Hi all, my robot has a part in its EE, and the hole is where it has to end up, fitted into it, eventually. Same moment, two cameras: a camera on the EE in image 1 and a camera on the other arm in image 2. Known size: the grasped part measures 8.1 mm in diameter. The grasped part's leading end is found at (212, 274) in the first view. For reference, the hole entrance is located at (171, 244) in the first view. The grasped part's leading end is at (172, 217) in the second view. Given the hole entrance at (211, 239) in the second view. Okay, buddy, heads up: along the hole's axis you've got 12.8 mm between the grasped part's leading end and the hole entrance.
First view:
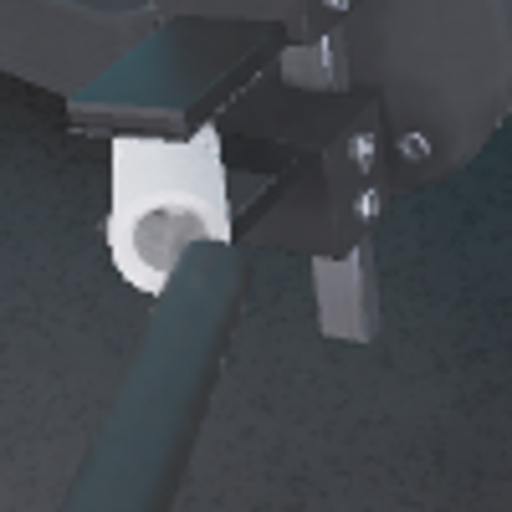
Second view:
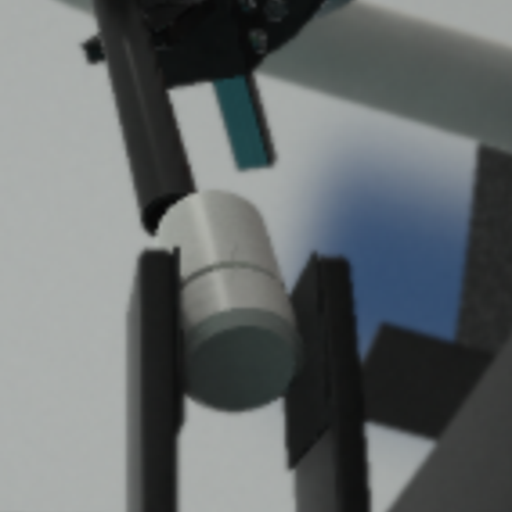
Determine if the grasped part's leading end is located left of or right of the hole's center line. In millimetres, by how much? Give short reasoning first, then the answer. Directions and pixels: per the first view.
Leading end at (212, 274), hole at (171, 244)
Gap along the axis ≈ 12.8 mm
Pushed straight in, it lands at (206, 214)
Its miss has a component of 37.0 px right
Scale that way ≈ 9.33 px/mm
Offset = 37.0 / 9.33 = 4.0 mm
=> Right, 4.0 mm

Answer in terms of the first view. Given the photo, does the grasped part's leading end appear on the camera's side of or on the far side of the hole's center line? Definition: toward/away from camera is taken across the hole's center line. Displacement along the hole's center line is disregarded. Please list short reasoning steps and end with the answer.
The first view: leading end at (212, 274), hole at (171, 244)
The second view: leading end at (172, 217), hole at (211, 239)
Let g be the gap along the axis, d the offset away from the first view's camera, and s the offset to the right in the first view
s ≈ 4.0 mm
In the first view it looks 3.1 mm out along the axis: 0.49 g + 0.87 d - 0.02 s = 3.1
In the second view it looks 4.0 mm out along the axis: 0.52 g - 0.17 d - 0.84 s = 4.0
Solving: g = 13.0 mm, d = -3.6 mm
=> Camera's side

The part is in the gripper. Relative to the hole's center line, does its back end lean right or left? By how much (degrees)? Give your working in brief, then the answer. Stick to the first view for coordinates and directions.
Leading end at (212, 274)
30 mm back along its center line: (147, 433)
If it were straight, that would be at (227, 456)
The difference has a component of 78.4 px left
At about 11.96 px/mm, that's 78.4 / 11.96 = 6.6 mm
Its back end leans asin(6.6 / 30) = 13° that way, so its leading end points right
=> Left, 13°

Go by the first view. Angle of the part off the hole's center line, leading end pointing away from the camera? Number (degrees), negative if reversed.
4
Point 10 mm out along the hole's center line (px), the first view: (174, 292)
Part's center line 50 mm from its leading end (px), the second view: (120, 17)
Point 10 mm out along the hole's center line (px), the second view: (201, 198)
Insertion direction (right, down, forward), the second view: [-0.03, 0.60, -0.80]
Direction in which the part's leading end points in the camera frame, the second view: [0.06, 0.75, -0.66]
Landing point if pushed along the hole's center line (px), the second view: (181, 270)
